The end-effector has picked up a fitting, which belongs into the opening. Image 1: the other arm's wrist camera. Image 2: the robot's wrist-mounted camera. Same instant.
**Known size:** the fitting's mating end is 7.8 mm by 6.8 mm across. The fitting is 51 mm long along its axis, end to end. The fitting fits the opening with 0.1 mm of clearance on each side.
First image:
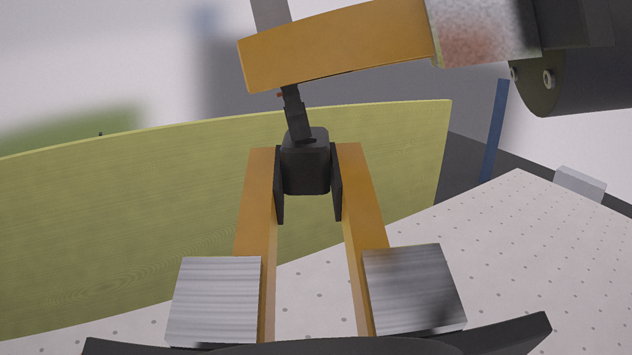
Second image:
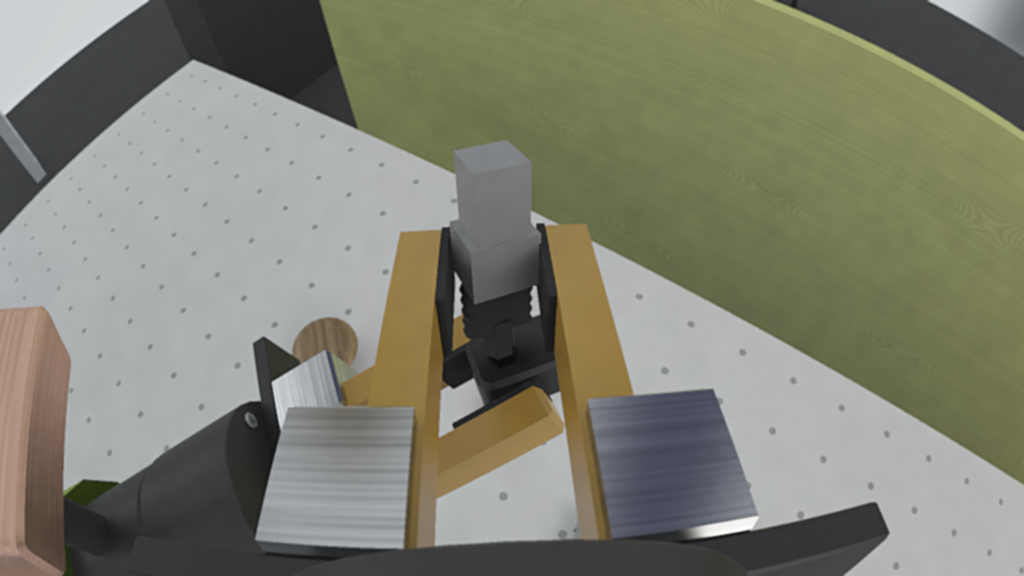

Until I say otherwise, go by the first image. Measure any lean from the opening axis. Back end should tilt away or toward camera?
toward
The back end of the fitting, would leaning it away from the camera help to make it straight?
No
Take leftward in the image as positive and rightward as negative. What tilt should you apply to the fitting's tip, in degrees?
11.2°
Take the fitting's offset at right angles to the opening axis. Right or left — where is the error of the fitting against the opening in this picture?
Left
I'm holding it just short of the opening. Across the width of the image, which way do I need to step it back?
To the right.
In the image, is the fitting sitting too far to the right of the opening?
No
